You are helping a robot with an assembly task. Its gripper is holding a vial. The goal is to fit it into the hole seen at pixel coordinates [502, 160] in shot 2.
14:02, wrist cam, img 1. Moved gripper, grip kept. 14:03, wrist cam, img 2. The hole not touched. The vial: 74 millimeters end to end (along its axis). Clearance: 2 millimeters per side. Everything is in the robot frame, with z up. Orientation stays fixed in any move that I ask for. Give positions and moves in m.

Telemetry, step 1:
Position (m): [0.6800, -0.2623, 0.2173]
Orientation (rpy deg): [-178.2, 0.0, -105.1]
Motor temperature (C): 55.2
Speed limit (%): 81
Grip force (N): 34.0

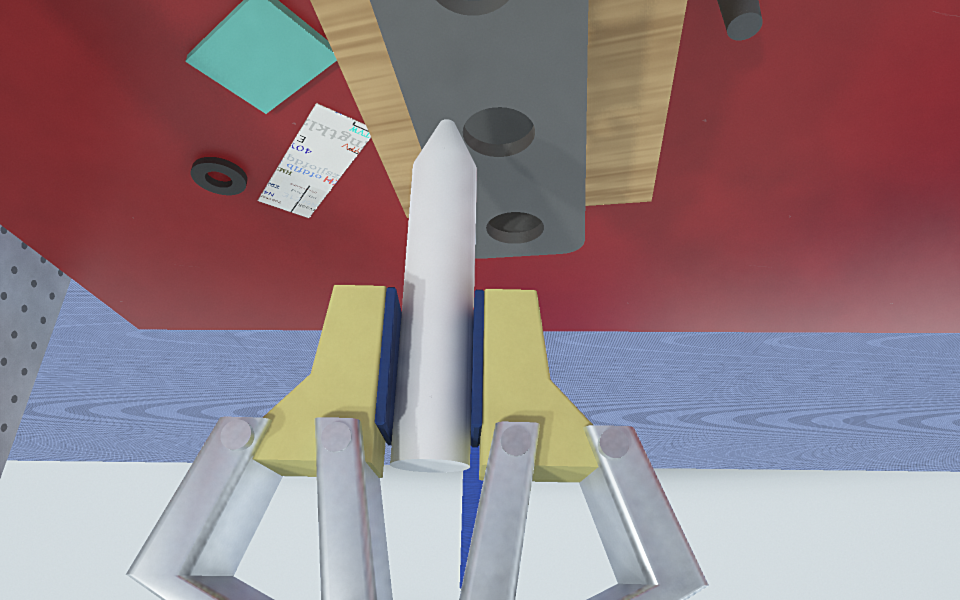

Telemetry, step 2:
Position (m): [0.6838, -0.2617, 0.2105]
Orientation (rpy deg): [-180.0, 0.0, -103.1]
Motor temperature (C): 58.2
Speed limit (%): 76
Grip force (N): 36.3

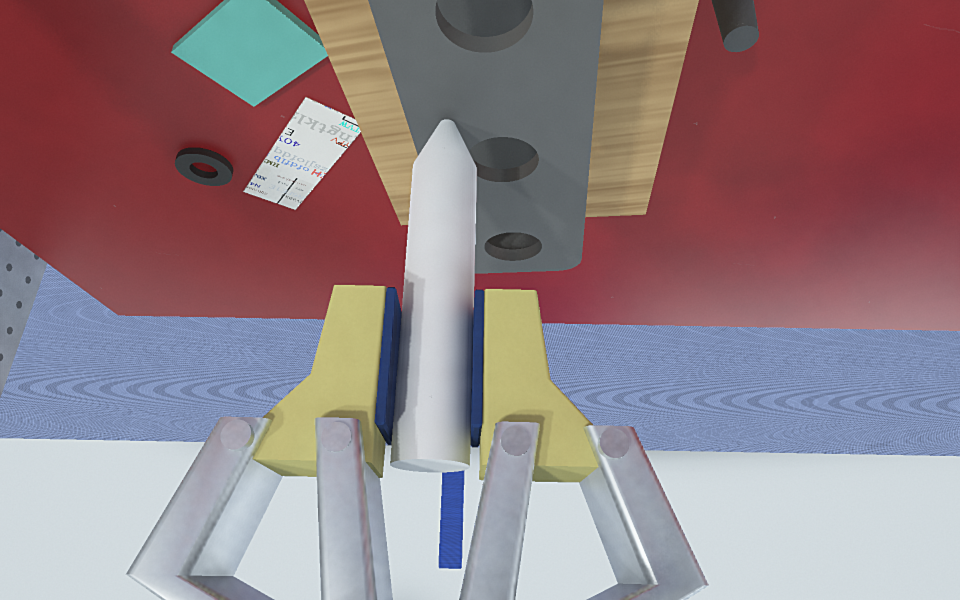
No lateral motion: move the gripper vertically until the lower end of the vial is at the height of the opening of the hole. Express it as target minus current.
[0.0000, 0.0000, -0.0011]
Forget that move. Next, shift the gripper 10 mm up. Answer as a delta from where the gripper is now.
[0.0000, 0.0000, 0.0100]
